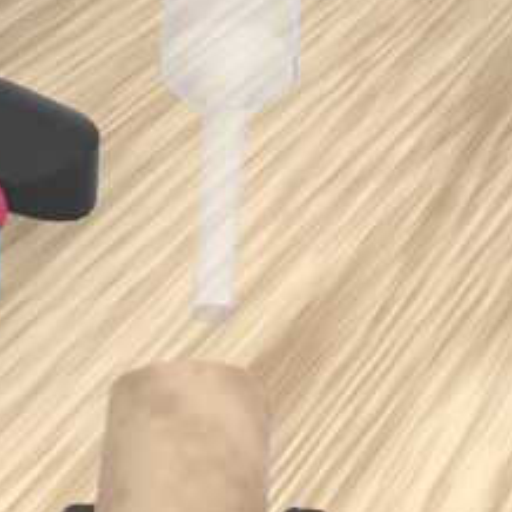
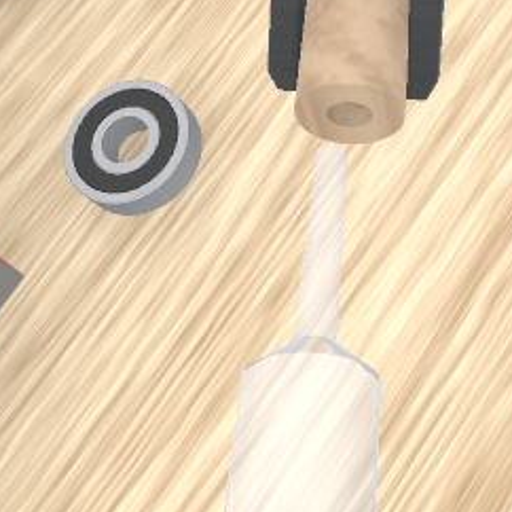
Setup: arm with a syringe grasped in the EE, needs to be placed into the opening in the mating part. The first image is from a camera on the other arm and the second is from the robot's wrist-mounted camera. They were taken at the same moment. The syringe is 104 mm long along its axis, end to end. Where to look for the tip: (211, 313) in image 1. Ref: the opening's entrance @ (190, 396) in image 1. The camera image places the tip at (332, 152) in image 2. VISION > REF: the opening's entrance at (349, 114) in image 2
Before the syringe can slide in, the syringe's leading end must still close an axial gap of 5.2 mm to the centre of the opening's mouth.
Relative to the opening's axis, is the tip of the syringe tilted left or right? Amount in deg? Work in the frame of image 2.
0 deg
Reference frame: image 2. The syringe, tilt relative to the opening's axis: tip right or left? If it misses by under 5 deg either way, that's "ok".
ok
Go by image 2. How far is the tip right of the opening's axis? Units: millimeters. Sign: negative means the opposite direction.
-1.4
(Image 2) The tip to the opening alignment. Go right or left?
Right
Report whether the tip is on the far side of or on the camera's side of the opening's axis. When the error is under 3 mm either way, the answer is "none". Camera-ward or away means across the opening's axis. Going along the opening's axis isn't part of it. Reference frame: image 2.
none
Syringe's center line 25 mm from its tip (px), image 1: (230, 36)
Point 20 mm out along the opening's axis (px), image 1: (209, 148)
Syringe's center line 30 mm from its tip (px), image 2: (302, 487)
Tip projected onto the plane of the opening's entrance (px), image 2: (336, 106)
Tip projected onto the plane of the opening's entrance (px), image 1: (206, 385)
